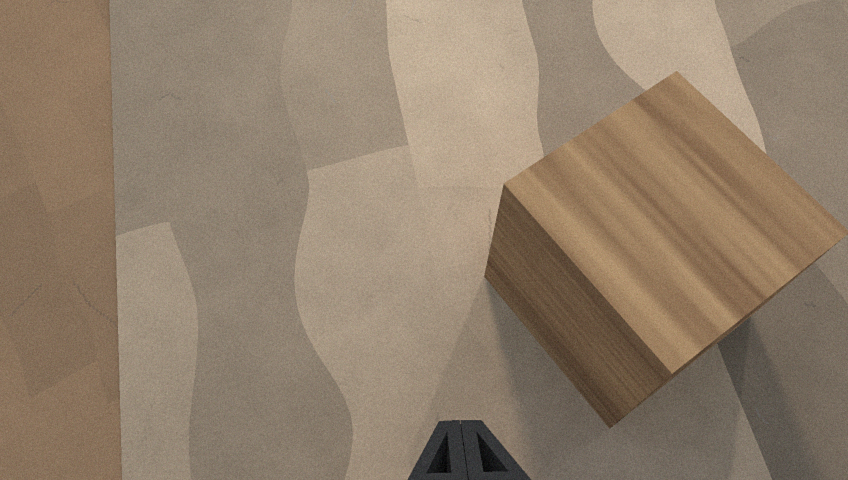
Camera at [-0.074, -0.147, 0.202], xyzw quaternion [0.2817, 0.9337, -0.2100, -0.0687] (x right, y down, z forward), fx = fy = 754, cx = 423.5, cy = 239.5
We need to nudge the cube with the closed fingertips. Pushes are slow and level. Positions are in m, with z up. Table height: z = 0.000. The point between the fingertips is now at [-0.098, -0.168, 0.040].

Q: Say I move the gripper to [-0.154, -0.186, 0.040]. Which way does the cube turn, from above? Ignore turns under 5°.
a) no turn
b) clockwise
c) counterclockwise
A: b

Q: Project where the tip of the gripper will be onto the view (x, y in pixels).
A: [609, 242]

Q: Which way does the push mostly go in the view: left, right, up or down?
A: up

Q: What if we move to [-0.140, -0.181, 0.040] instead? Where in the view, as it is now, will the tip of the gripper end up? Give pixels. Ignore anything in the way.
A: [573, 290]

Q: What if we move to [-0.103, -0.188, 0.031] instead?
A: [422, 360]
